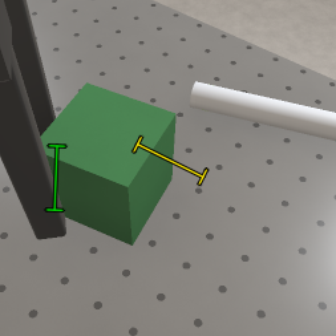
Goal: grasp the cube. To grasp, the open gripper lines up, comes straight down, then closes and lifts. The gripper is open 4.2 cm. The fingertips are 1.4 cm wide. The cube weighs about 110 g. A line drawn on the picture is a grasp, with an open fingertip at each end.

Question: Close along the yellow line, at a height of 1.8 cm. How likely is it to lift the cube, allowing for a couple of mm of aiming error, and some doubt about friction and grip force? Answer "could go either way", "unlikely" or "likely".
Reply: unlikely
